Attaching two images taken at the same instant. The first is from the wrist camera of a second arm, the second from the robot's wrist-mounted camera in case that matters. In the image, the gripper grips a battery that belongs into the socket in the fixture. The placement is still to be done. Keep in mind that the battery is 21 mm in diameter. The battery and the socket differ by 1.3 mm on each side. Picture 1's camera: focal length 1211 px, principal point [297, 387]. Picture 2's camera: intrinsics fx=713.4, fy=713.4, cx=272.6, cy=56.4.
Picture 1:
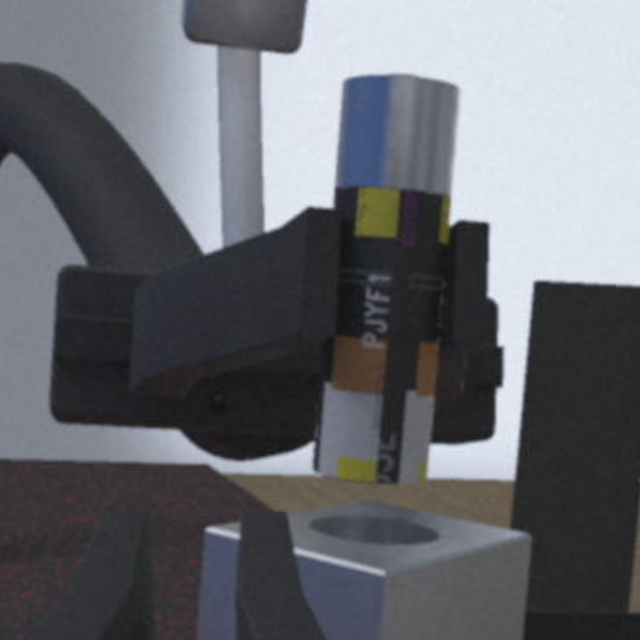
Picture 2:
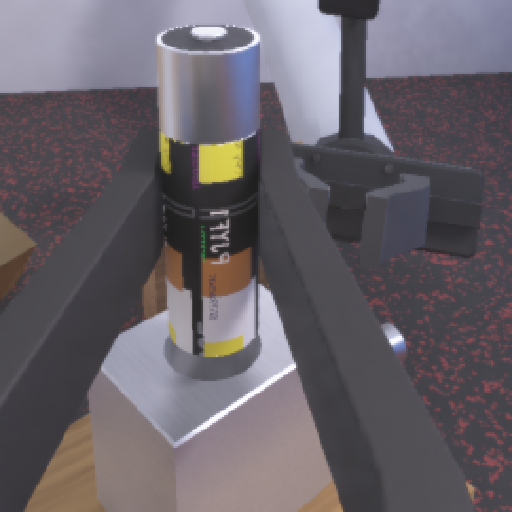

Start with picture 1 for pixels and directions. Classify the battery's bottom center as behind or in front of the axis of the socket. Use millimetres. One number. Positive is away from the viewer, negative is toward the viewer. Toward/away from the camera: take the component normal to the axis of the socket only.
+4.1
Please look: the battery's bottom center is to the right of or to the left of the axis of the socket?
left
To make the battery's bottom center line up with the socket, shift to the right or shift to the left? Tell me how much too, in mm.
right, 1.8 mm
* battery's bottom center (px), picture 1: [369, 474]
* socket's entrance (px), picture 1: [374, 529]
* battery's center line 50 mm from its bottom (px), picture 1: [392, 198]
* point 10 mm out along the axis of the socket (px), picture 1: [379, 474]
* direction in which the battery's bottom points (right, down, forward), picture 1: [-0.08, 0.99, 0.09]
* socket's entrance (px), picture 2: [212, 345]
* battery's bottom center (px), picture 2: [213, 325]
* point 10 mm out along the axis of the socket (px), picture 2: [212, 310]
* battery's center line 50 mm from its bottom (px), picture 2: [210, 127]
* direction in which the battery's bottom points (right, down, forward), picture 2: [-0.01, 0.95, 0.31]
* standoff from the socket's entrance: 9.2 mm
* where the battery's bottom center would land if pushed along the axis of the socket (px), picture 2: [214, 358]
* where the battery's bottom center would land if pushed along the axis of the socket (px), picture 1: [364, 524]
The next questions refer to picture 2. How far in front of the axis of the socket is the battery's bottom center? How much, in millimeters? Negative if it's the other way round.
+4.5
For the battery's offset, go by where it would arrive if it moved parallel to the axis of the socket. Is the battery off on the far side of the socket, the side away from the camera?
No
